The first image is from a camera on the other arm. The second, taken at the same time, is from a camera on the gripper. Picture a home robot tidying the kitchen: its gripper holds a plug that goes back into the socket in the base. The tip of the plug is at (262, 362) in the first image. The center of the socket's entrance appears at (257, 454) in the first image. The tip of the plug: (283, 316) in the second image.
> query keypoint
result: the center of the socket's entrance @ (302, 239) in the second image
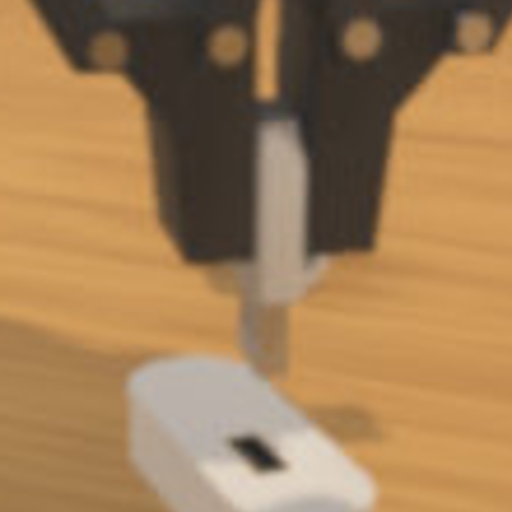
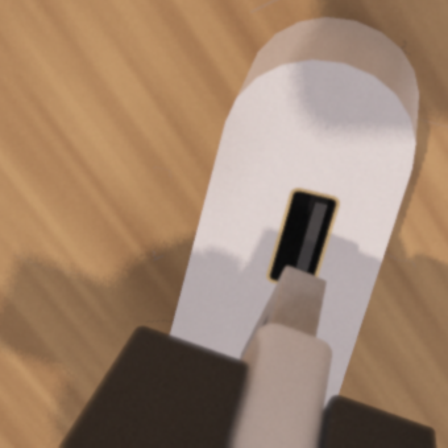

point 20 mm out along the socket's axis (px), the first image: (259, 330)
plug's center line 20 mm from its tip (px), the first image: (265, 230)
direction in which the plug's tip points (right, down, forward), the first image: [0.00, 0.88, 0.47]
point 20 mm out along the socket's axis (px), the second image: (274, 355)
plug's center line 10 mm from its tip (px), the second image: (266, 386)
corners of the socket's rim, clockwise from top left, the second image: (294, 189), (338, 199), (311, 288), (268, 279)
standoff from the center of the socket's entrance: 15 mm
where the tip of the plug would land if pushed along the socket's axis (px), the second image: (304, 232)
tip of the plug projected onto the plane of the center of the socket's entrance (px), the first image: (260, 456)

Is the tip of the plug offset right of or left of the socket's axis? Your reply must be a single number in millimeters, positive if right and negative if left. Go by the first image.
0

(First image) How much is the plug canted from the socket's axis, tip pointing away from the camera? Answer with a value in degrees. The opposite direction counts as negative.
0

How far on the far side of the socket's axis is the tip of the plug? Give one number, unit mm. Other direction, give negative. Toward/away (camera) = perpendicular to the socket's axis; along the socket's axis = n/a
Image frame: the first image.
-1

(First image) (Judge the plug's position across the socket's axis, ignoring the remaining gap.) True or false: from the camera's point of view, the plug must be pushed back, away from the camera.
True

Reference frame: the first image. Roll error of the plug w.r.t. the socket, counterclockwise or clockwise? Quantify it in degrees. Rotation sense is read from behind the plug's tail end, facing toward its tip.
9 deg clockwise

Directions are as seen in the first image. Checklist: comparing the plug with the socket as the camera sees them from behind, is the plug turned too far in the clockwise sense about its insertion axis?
Yes
